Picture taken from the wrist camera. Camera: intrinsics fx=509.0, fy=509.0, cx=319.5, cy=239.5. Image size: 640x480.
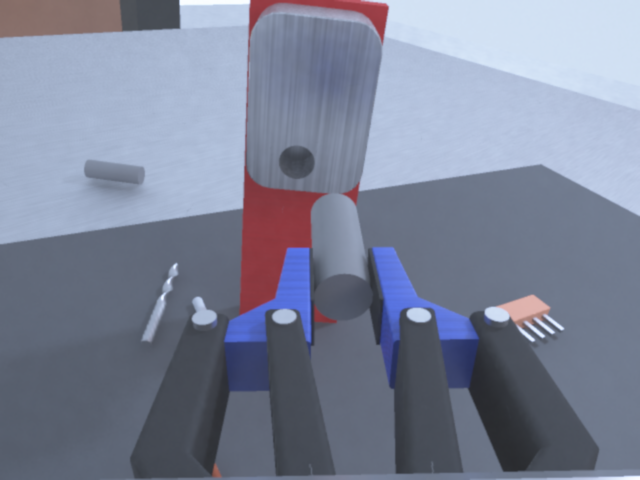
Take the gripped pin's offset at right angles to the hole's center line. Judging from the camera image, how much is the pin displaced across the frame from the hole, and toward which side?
12.8 mm toward the right
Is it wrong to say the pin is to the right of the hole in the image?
No
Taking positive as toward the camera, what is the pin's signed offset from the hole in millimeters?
+7.0 mm
